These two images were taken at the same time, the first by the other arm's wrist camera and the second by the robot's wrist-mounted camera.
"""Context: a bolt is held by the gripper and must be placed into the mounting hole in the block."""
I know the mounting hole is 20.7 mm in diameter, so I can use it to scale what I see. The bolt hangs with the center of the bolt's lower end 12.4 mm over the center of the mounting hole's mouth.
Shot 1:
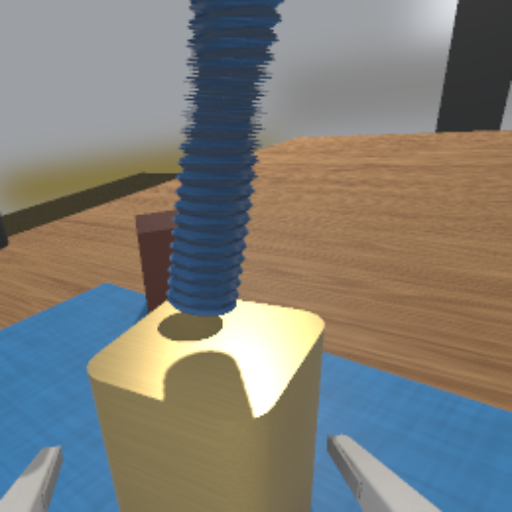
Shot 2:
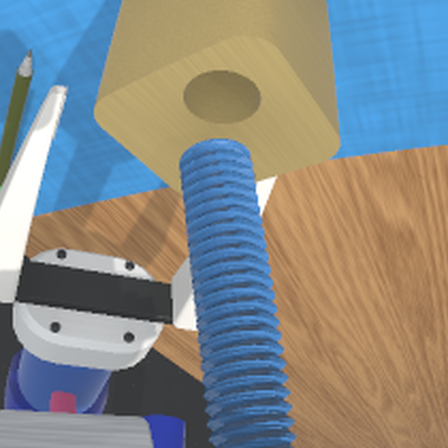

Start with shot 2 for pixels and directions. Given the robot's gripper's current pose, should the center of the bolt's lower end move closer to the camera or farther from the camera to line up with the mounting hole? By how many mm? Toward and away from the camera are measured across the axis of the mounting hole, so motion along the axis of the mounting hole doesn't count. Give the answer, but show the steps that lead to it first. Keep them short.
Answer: Shot 2: leading end at (215, 159), mounting hole at (222, 98)
Shot 1: leading end at (201, 302), mounting hole at (190, 325)
Let g be the gap along the axis, d the offset away from shot 2's camera, and s the offset to the right in shot 2
s ≈ -0.7 mm
In shot 2 it looks 16.6 mm out along the axis: 0.71 g + 0.71 d = 16.6
In shot 1 it looks 6.0 mm out along the axis: 0.88 g - 0.44 d + 0.18 s = 6.0
Solving: g = 12.4 mm, d = 10.9 mm
Answer: 10.9 mm closer

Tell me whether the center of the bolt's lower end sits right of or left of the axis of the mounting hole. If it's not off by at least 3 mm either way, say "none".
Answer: none

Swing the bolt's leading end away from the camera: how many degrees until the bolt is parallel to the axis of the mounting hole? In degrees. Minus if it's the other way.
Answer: 3
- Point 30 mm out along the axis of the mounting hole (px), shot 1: (182, 231)
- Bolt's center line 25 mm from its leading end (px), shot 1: (212, 211)
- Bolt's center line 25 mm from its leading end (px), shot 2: (226, 239)
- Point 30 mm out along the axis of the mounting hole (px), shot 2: (215, 187)
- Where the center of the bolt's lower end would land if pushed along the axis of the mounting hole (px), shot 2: (217, 125)
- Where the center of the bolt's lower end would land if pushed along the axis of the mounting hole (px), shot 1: (204, 340)

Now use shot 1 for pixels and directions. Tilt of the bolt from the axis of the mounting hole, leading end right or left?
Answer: Left

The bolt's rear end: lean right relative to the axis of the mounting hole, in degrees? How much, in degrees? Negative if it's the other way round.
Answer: 10

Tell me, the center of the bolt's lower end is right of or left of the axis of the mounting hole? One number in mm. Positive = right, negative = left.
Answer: 3.7

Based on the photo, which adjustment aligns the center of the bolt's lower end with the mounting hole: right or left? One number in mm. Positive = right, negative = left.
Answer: -3.7
